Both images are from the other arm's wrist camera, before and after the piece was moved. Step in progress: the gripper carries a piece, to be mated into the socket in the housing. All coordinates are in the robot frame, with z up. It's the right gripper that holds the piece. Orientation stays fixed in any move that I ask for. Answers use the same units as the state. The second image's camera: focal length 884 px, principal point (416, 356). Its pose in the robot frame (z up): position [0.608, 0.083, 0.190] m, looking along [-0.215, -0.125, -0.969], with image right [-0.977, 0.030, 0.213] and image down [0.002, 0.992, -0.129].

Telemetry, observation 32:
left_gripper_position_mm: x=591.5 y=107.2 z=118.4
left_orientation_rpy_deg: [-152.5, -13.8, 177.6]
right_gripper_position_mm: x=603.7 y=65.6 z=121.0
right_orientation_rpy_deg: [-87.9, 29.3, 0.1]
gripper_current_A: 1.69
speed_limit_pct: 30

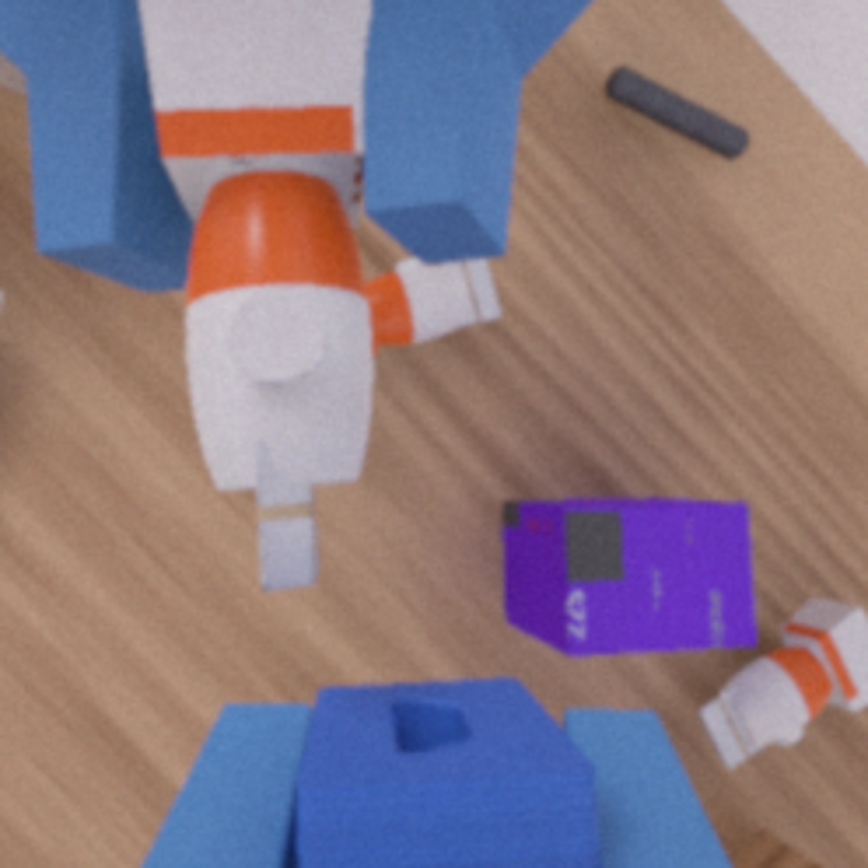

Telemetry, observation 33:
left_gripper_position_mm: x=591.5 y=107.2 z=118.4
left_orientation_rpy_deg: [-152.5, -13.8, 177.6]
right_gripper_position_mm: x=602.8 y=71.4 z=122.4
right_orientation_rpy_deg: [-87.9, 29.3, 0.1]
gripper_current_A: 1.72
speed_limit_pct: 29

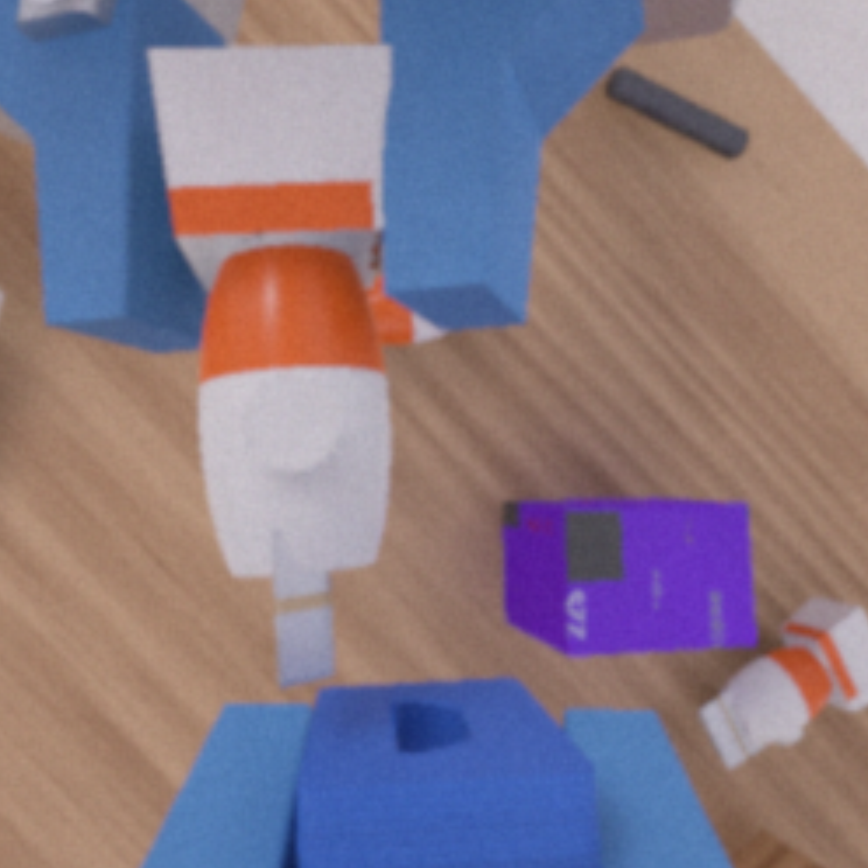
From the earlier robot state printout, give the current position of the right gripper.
x=602.8 y=71.4 z=122.4

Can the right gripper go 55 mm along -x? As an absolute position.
x=547.8 y=71.4 z=122.4

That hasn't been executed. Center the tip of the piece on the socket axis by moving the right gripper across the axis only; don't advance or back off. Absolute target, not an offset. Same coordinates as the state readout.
x=594.0 y=71.4 z=121.8
